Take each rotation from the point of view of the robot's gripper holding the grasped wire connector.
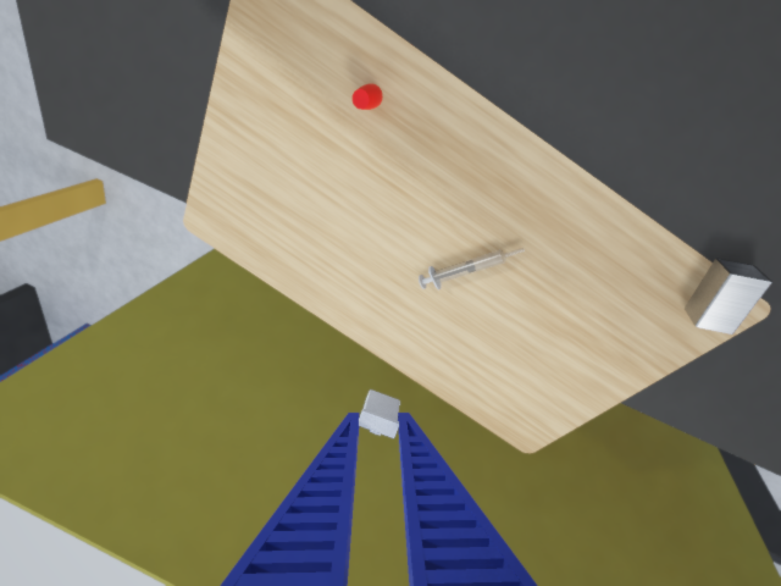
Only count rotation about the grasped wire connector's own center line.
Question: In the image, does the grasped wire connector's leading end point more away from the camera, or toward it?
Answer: away
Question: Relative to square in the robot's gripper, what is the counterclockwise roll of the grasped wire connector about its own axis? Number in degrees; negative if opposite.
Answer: -19
